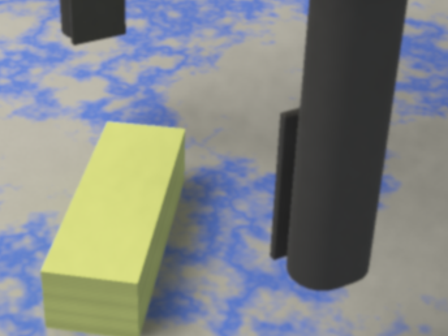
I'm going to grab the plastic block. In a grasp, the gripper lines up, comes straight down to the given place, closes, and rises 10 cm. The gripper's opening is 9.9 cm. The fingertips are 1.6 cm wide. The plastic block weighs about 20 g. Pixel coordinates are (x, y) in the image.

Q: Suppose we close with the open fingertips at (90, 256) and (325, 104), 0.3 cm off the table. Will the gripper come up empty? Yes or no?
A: Yes
